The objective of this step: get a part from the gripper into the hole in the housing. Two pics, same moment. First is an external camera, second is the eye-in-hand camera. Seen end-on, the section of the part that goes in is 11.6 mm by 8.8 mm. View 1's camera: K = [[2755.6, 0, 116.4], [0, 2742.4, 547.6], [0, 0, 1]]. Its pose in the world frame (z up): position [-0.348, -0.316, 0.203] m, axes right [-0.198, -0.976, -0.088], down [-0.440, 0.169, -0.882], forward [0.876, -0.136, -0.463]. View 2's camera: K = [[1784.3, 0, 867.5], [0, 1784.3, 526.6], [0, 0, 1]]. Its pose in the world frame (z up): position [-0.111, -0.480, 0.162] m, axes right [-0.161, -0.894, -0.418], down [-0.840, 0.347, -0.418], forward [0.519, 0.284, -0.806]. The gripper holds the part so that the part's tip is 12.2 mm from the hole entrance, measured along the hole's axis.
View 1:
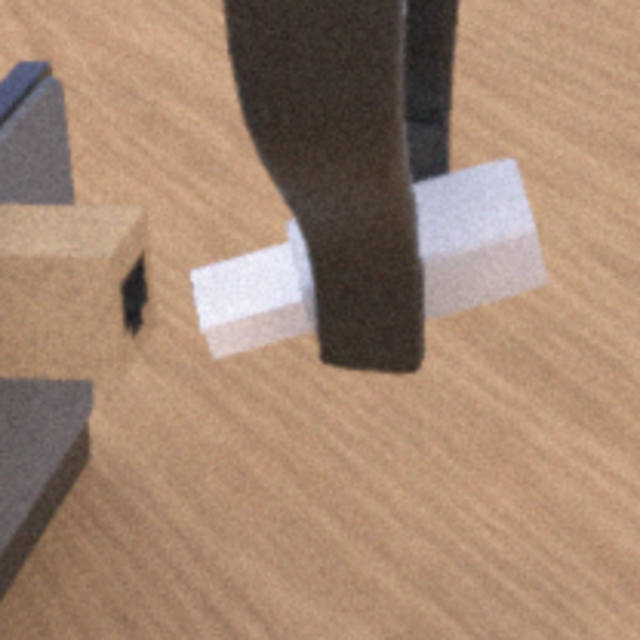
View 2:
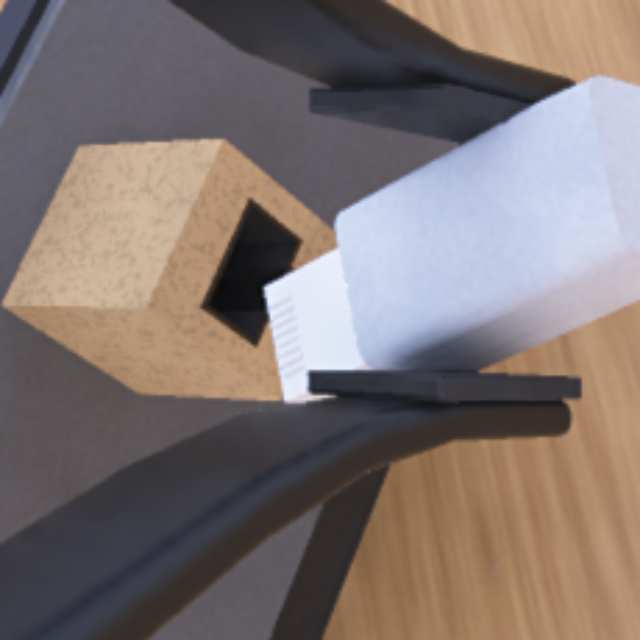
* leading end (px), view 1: (200, 315)
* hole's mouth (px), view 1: (134, 292)
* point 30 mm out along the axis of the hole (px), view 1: (337, 297)
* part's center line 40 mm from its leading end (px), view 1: (476, 236)
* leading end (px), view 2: (301, 347)
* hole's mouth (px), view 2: (252, 273)
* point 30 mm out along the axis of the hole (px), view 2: (473, 273)
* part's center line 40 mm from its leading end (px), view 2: (589, 204)
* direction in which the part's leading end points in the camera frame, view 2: [-0.80, 0.25, 0.55]
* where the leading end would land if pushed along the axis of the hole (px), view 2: (215, 344)
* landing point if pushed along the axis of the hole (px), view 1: (117, 313)
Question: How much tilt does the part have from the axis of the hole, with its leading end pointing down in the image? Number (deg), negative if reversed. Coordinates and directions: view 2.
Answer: 19.2
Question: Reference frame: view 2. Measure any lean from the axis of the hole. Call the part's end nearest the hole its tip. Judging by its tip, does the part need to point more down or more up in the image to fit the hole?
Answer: up
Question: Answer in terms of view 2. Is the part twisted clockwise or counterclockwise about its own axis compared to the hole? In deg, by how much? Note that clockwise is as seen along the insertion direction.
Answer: counterclockwise, 24.9°
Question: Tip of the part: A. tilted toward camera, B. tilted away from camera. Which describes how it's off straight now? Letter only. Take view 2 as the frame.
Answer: B
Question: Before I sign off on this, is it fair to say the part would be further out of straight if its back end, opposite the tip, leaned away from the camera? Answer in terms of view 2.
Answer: No
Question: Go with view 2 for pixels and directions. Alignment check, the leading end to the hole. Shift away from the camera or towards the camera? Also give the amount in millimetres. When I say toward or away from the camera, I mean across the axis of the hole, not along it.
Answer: away, 5.0 mm
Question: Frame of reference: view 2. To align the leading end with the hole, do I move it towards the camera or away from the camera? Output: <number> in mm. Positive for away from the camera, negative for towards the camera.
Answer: 5.0
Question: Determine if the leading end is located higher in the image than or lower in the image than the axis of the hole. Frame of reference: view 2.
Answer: lower
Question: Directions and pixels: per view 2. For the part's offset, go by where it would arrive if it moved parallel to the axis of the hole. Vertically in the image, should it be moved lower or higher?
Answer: Higher
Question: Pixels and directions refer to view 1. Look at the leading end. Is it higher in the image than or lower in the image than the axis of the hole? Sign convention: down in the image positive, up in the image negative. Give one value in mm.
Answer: 3.0
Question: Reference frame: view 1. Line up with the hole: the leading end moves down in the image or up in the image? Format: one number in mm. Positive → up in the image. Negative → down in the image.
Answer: 3.0
